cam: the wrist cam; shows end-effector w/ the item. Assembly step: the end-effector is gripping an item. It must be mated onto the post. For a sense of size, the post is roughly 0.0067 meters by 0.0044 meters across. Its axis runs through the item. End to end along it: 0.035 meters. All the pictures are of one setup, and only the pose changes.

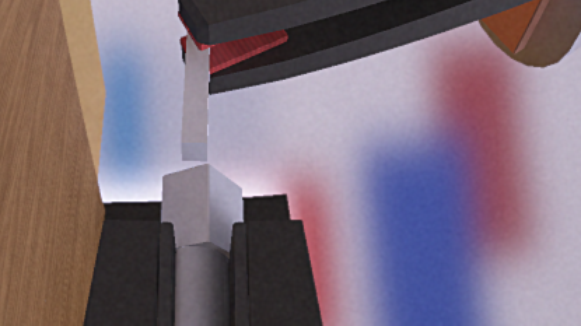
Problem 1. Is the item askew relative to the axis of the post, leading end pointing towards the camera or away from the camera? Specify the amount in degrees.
0 deg

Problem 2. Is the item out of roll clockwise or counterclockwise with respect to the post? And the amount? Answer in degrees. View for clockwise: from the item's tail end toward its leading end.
32 deg counterclockwise
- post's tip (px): (194, 152)
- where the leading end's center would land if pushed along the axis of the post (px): (203, 153)

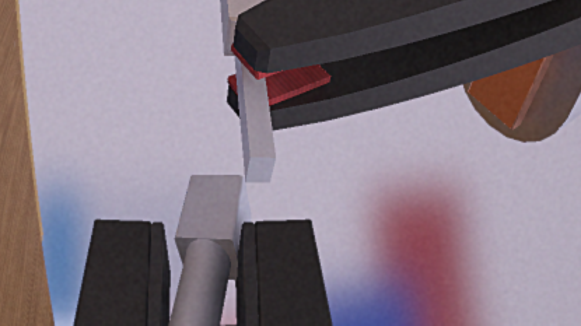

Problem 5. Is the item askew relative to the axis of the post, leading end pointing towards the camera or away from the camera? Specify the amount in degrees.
3 deg away

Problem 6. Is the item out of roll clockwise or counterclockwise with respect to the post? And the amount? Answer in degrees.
14 deg counterclockwise
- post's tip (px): (260, 170)
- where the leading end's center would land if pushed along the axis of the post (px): (221, 184)

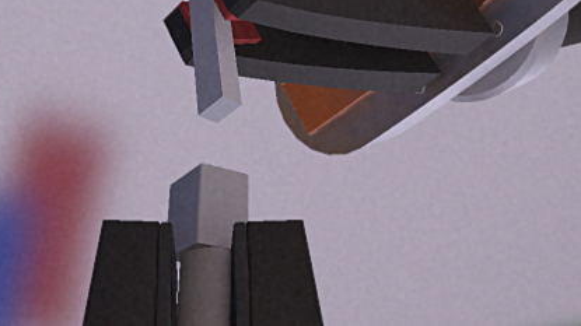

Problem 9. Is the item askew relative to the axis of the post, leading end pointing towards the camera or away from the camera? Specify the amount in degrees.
6 deg towards

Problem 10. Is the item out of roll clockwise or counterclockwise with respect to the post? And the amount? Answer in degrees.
10 deg counterclockwise
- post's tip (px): (219, 110)
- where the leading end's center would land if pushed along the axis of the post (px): (203, 123)

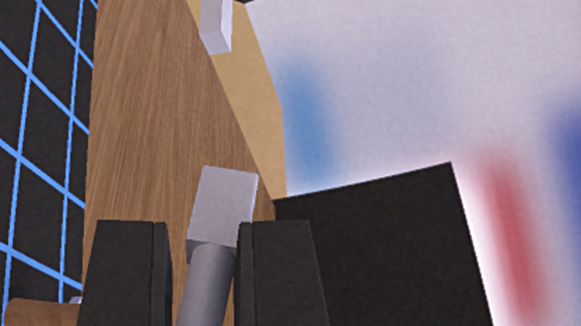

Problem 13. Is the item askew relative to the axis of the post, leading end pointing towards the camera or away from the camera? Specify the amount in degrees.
1 deg away

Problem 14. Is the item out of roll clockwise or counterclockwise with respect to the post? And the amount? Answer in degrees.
17 deg clockwise
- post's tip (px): (214, 42)
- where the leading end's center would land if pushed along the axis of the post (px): (234, 51)

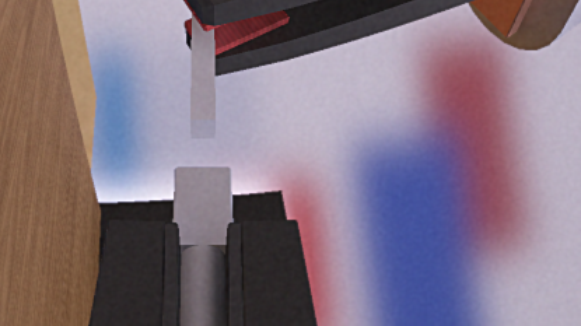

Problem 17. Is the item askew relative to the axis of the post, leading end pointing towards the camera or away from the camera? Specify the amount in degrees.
0 deg

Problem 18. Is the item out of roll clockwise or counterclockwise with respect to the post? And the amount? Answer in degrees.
0 deg
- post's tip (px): (202, 129)
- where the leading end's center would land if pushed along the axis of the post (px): (203, 129)
